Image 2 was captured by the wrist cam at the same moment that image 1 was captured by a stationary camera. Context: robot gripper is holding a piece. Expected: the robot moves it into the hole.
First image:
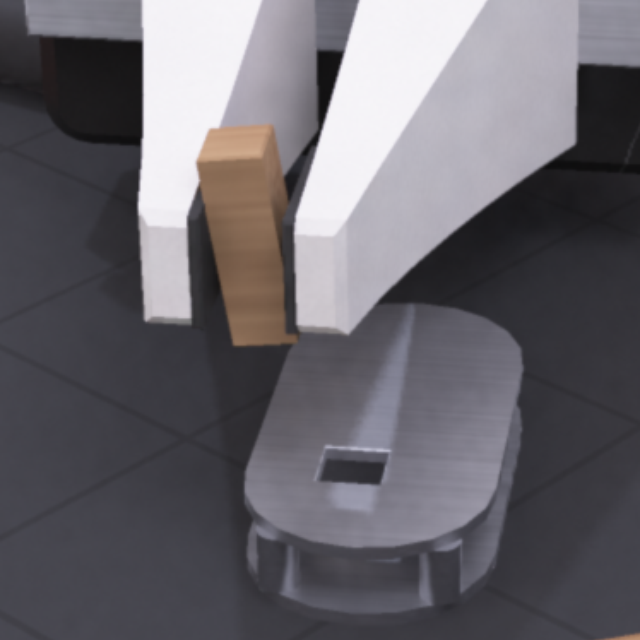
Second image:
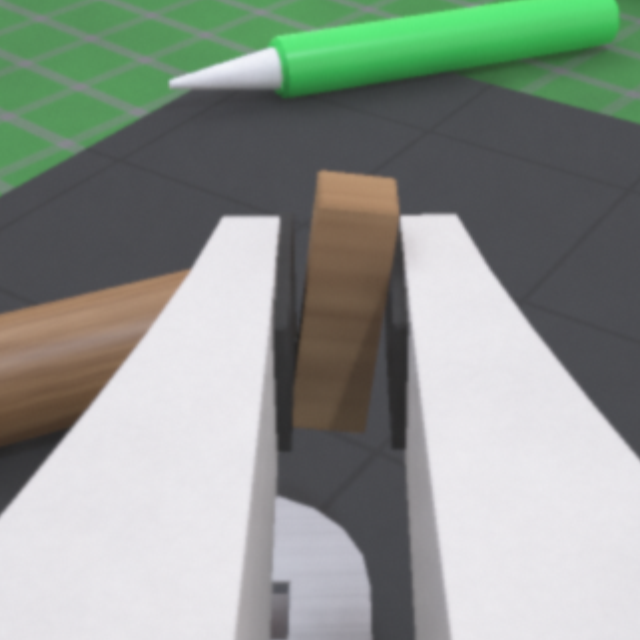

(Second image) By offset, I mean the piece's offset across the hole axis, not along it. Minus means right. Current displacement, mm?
-8.5 mm
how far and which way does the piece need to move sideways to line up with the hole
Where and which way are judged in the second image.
8.5 mm left
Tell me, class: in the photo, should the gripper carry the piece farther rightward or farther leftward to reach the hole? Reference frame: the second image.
It should carry it farther leftward.
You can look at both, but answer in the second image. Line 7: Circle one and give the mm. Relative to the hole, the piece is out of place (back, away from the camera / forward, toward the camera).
Back, away from the camera, 5.5 mm
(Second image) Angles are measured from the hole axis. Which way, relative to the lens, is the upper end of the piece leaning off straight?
Away from the lens
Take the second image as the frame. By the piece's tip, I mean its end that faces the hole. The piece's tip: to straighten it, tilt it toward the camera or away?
Away, by 3°.
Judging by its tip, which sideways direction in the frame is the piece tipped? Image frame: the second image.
Left
